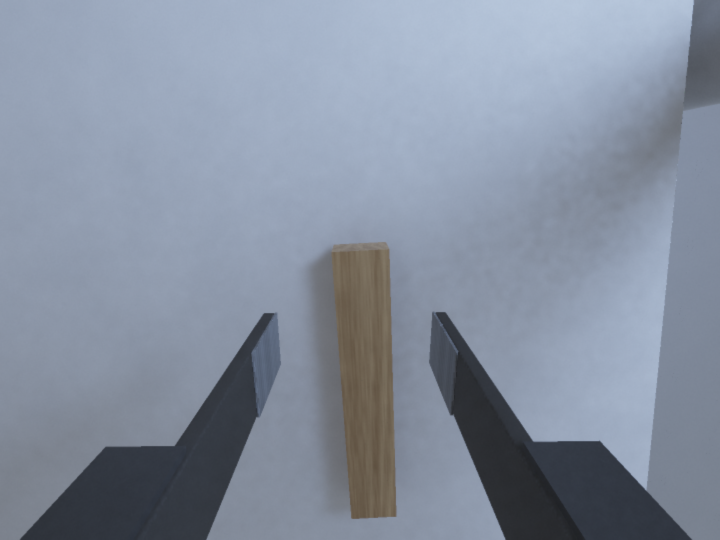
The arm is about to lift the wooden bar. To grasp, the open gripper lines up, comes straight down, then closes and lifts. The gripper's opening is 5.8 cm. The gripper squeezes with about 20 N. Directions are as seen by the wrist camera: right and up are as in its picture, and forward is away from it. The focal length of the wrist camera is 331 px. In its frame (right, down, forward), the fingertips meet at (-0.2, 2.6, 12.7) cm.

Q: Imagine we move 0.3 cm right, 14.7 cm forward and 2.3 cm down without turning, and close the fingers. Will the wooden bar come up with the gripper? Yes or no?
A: Yes
